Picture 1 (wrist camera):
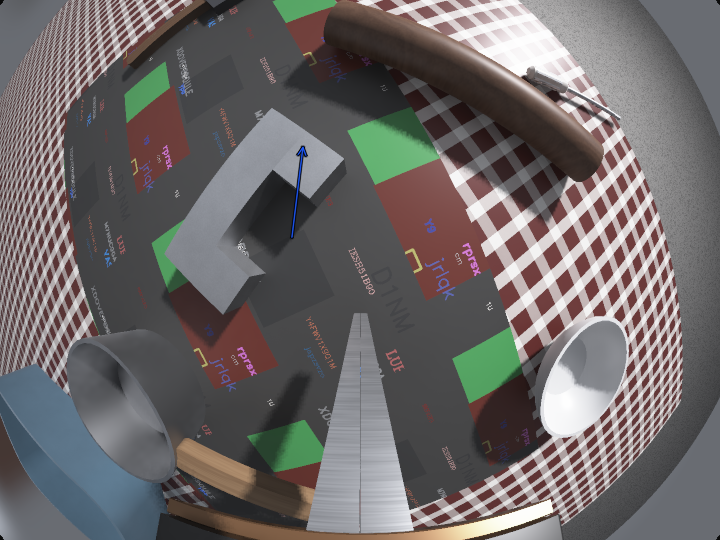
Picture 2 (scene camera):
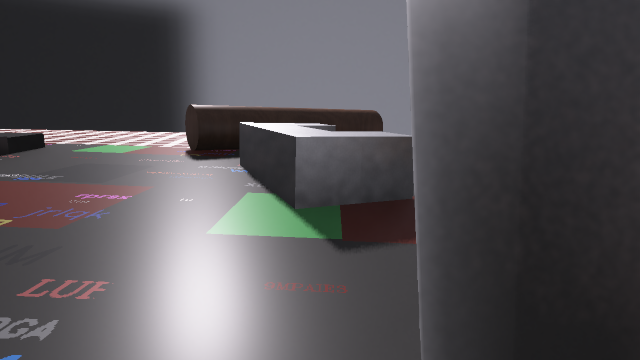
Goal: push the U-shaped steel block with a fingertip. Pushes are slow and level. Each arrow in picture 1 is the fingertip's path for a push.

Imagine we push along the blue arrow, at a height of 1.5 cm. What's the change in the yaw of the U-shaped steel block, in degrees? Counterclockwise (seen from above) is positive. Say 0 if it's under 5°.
24
